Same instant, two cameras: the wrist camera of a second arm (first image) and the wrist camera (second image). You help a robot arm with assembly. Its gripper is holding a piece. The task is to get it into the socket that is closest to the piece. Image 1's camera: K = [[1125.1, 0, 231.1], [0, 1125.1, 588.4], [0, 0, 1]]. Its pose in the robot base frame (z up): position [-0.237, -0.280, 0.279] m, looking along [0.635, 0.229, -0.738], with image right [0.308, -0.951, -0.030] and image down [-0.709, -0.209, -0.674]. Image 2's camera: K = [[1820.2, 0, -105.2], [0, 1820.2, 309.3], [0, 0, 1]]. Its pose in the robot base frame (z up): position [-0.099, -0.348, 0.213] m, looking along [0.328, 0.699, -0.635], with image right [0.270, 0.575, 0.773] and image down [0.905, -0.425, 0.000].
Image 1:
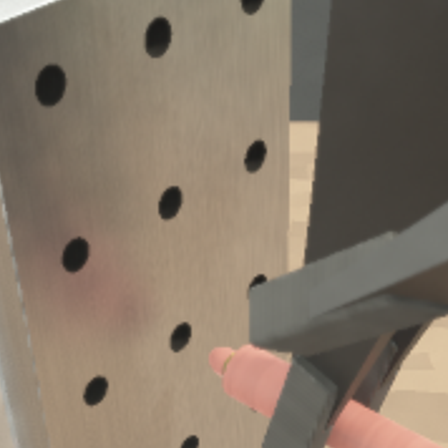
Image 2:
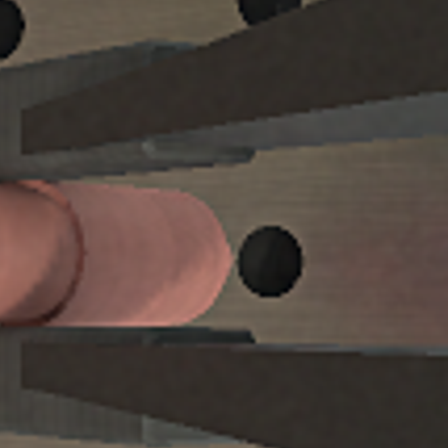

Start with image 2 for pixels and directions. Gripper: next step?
It's lined up and straight, so guide it straight in.
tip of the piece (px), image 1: (214, 356)
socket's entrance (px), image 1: (180, 337)
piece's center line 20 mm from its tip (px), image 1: (280, 391)
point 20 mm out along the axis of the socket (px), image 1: (244, 371)
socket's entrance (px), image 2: (269, 261)
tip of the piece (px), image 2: (213, 259)
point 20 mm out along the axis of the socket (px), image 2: (165, 257)
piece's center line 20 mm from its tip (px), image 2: (98, 256)
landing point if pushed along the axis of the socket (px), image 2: (268, 261)
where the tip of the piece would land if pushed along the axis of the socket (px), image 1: (180, 337)
